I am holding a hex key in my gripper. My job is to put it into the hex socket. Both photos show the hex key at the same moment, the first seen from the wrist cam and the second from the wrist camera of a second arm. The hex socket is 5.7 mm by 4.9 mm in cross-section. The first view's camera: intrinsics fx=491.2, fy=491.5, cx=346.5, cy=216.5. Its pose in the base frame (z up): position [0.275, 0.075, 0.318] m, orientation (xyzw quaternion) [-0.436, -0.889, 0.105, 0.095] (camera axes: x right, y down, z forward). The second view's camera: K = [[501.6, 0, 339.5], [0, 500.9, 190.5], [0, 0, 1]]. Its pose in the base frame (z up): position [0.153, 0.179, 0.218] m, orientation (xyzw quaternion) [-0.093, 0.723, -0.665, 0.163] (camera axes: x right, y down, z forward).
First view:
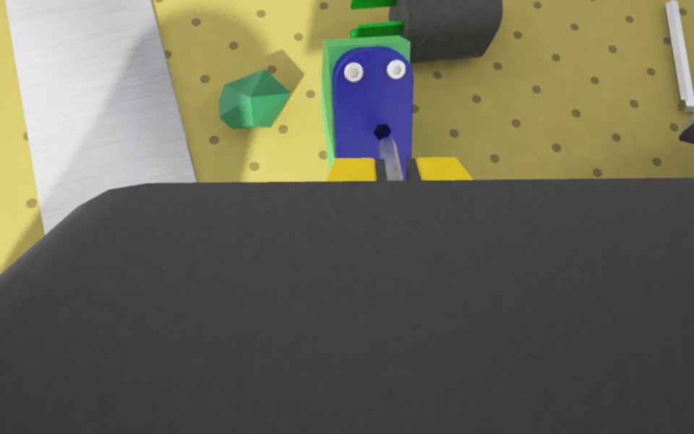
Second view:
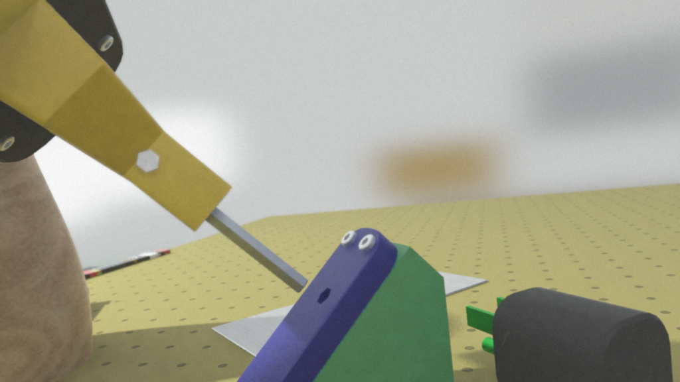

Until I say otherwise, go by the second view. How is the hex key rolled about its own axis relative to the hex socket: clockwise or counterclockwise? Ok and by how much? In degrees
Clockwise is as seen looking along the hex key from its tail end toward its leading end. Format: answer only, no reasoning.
1 degree clockwise
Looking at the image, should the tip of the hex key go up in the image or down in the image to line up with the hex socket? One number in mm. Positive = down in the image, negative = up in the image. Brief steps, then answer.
Leading end at (302, 286), hex socket at (324, 295)
Gap along the axis ≈ 6.8 mm
Pushed straight in, it lands at (320, 300)
Its miss has a component of 6.1 px down in the image
Scale that way ≈ 3.65 px/mm
Offset = 6.1 / 3.65 = 1.7 mm
=> -1.7
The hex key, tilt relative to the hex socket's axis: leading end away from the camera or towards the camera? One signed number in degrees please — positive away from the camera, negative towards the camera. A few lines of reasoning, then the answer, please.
Leading end at (302, 286)
30 mm back along its center line: (215, 217)
If it were straight, that would be at (217, 218)
The difference has a component of 3.1 px away from the camera
At about 0.65 px/mm, that's 3.1 / 0.65 = 4.8 mm
Its tail end leans asin(4.8 / 30) = 9° that way, so its leading end points towards the camera
=> -9
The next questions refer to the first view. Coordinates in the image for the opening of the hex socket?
(382, 131)
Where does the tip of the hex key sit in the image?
(387, 144)
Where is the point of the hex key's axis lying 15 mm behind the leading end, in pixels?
(390, 162)
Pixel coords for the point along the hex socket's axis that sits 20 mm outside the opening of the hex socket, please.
(397, 154)
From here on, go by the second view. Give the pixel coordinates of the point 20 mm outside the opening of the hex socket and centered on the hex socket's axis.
(270, 252)
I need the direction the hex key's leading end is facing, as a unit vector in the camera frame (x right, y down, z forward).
[0.75, 0.64, 0.16]
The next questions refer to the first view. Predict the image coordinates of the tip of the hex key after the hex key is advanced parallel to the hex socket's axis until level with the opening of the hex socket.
(382, 137)
